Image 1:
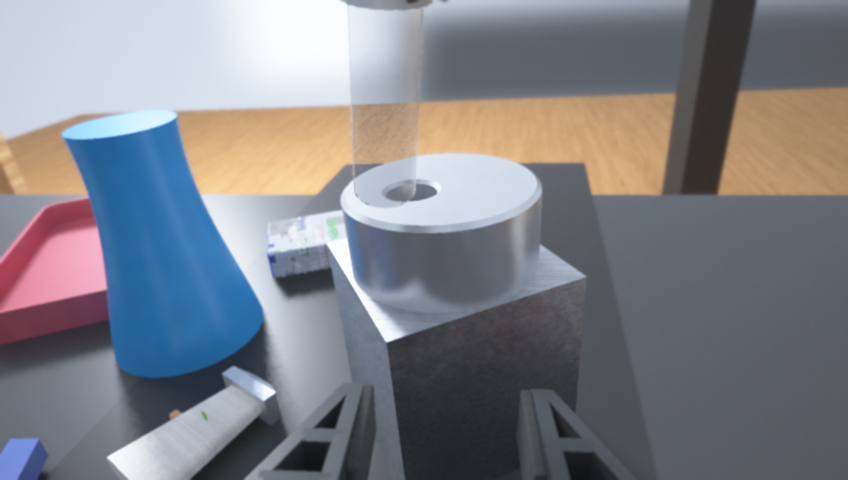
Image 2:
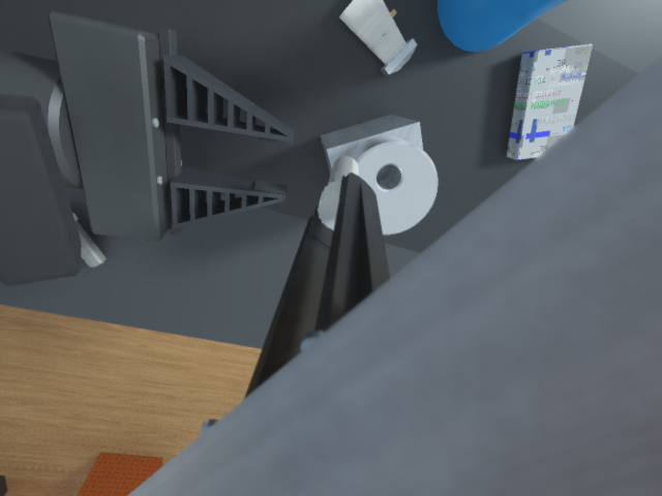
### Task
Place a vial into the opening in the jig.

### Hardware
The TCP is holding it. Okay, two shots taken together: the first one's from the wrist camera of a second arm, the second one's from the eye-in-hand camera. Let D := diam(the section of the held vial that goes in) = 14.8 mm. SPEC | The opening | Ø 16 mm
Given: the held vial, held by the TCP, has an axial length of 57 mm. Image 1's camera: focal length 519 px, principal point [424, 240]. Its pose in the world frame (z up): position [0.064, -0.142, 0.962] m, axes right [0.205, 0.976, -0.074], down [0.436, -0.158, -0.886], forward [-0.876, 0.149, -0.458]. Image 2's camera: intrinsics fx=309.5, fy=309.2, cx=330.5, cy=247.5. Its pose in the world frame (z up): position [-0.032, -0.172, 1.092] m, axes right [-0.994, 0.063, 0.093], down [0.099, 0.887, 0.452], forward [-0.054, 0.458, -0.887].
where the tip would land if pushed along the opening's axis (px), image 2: [342, 164]
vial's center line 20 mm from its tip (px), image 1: [384, 115]
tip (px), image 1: [384, 193]
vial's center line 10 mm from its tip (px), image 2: [344, 174]
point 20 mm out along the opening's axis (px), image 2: [398, 186]
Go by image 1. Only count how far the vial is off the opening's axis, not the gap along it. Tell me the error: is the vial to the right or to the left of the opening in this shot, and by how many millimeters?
To the left, 7 millimeters
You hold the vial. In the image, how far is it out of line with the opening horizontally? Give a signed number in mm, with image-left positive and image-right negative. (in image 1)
+7 mm
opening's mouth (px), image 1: [411, 189]
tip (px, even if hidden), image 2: [345, 168]
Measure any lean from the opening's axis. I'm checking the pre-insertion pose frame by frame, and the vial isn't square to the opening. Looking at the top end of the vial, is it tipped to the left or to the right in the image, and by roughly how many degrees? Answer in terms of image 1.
To the right, about 6°
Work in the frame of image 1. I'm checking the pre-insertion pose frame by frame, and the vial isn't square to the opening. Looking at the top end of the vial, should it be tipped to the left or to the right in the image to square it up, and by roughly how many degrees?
To the left, about 6°
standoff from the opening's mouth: 12 mm
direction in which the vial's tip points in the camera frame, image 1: [-0.05, 0.80, 0.59]
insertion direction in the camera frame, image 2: [-0.09, -0.45, 0.89]
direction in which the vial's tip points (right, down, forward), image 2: [0.08, -0.54, 0.84]
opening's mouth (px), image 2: [389, 178]
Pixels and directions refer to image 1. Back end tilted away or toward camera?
toward
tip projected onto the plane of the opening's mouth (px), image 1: [389, 236]
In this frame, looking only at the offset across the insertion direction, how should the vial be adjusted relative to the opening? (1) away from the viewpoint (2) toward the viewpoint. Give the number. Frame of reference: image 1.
1
